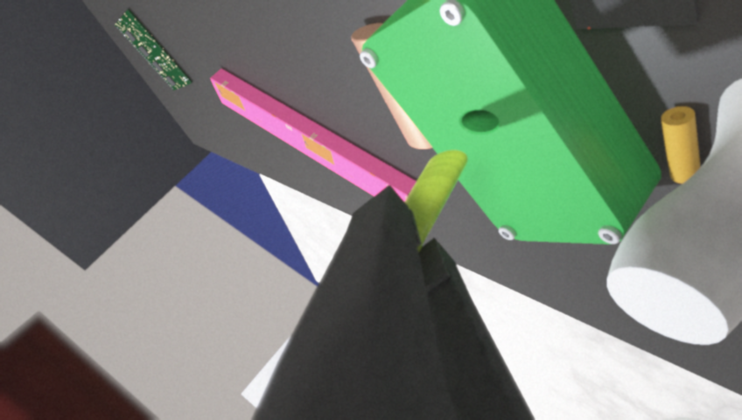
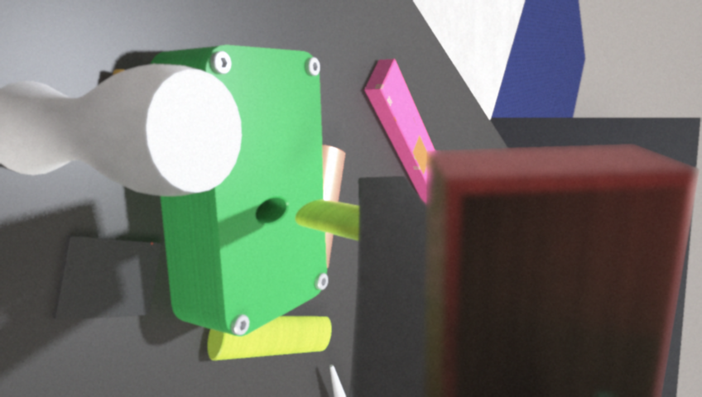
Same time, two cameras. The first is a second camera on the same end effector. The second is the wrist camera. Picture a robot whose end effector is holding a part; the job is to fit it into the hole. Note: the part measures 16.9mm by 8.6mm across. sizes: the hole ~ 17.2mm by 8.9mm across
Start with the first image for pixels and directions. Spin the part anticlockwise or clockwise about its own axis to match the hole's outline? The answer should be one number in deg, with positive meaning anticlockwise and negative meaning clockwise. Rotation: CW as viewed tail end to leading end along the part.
-5

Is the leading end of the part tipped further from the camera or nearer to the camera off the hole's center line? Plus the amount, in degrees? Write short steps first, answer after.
If it were straight, the part would be seen about 61° from end-on
It's seen about 46° from end-on
Its tail end leans 61 - 46 = 15° nearer to the camera, so its leading end points further from the camera
Final answer: Further, 15 degrees

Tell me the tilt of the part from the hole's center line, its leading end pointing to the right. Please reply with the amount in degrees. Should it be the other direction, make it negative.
-7
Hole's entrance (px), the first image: [478, 122]
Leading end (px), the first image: [447, 162]
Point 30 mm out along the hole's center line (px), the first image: [424, 187]
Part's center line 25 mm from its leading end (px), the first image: [415, 218]
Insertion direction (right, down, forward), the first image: [0.62, -0.71, 0.34]
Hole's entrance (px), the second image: [272, 210]
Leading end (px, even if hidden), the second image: [314, 212]
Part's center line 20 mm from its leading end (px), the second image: [353, 221]
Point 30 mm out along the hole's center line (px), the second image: [343, 218]
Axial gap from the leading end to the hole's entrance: 18.2 mm
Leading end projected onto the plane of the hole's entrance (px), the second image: [273, 207]
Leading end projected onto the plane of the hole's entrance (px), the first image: [479, 124]

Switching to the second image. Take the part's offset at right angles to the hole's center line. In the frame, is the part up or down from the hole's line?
It's up from the line in the frame.
